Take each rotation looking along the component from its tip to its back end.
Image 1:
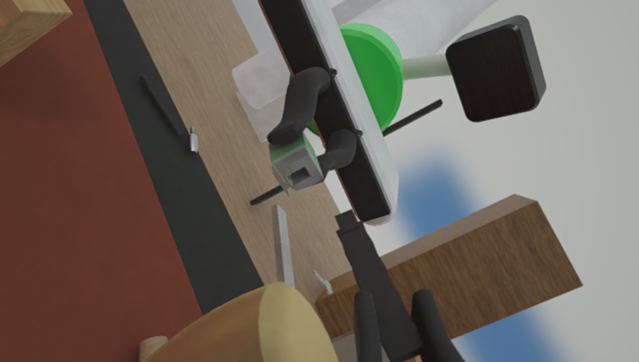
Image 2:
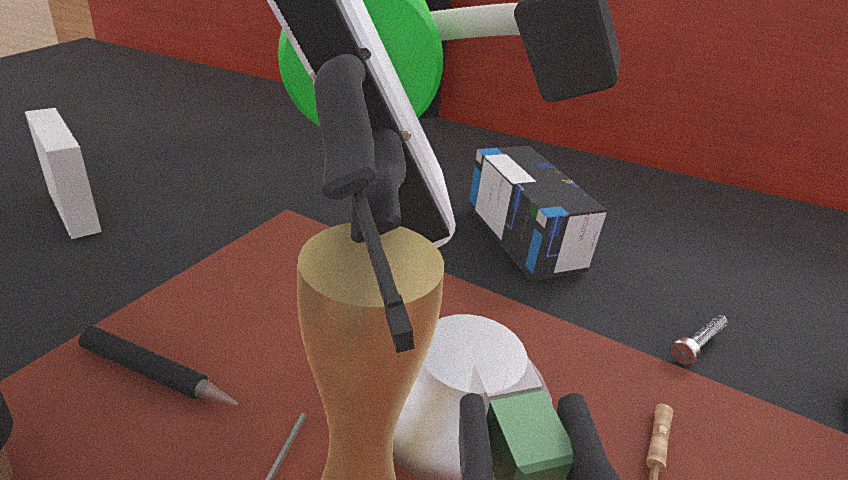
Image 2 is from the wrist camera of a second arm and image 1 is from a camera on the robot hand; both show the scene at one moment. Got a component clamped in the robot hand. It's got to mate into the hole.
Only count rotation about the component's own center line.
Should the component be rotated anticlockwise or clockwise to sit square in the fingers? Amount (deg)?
anticlockwise, 18°

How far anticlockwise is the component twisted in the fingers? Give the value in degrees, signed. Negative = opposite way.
-18
